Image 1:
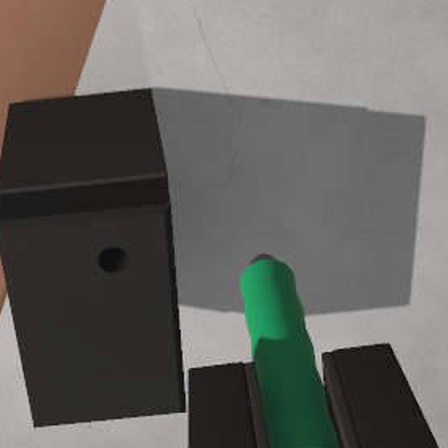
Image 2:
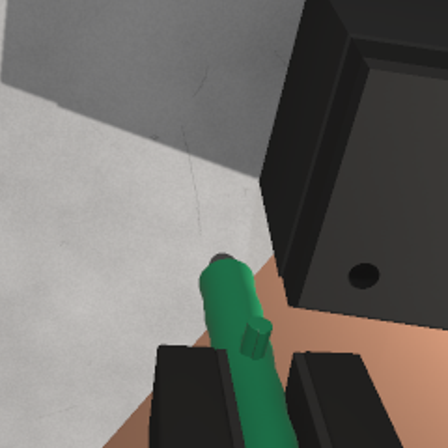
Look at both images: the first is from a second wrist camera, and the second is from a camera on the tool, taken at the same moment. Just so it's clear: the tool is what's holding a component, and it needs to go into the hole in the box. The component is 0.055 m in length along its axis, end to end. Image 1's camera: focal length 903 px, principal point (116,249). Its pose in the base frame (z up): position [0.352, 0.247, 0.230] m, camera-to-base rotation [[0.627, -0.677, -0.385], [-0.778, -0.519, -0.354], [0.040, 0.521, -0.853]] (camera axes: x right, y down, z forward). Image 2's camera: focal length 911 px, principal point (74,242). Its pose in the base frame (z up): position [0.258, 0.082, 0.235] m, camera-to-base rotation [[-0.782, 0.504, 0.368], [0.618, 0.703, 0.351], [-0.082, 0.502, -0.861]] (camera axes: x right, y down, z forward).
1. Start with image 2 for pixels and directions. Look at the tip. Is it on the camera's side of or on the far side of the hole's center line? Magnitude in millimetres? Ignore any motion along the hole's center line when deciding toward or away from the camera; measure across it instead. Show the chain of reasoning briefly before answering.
Image 2: tip at (221,261), hole at (363,276)
Image 1: tip at (262,262), hole at (113,260)
Let g be the gap along the axis, d the offset away from image 2's camera, and s the offset to the right in image 2
s ≈ -25.3 mm
In image 2 it looks -10.7 mm out along the axis: 0.56 g + 0.82 d + 0.1 s = -10.7
In image 1 it looks 2.4 mm out along the axis: 0.53 g - 0.75 d + 0.39 s = 2.4
Solving: g = 4.6 mm, d = -13.1 mm
Final answer: 13.1 mm to the camera's side

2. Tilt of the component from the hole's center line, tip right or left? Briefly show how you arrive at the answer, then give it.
Tip at (221,261)
30 mm back along its center line: (243,361)
If it were straight, that would be at (232,358)
The difference has a component of 9.6 px right
At about 6.23 px/mm, that's 9.6 / 6.23 = 1.5 mm
Its tail end leans asin(1.5 / 30) = 3° that way, so its tip points left
Final answer: Left

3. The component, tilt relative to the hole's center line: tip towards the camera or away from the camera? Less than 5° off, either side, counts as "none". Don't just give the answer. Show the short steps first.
If it were straight, the component would be seen about 32° from end-on
It's seen about 33° from end-on
Its tail end leans 33 - 32 = 1° away from the camera, so its tip points towards the camera
Final answer: none

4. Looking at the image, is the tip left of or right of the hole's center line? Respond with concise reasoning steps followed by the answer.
Tip at (221,261), hole at (363,276)
Gap along the axis ≈ 4.6 mm
Pushed straight in, it lands at (220,249)
Its miss has a component of 133.2 px left
Scale that way ≈ 5.27 px/mm
Offset = 133.2 / 5.27 = 25.3 mm
Final answer: Left
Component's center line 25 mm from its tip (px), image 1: (280,341)
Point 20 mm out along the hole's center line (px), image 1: (117,320)
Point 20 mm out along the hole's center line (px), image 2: (385,336)
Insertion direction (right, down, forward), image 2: [0.08, -0.50, 0.86]
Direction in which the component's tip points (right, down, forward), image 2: [0.02, -0.52, 0.85]
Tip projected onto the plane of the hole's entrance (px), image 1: (258,249)

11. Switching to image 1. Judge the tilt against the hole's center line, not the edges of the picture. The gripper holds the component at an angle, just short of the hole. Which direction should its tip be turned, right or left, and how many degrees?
Left, 3 degrees

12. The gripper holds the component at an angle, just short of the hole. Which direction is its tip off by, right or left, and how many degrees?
Right, 3 degrees
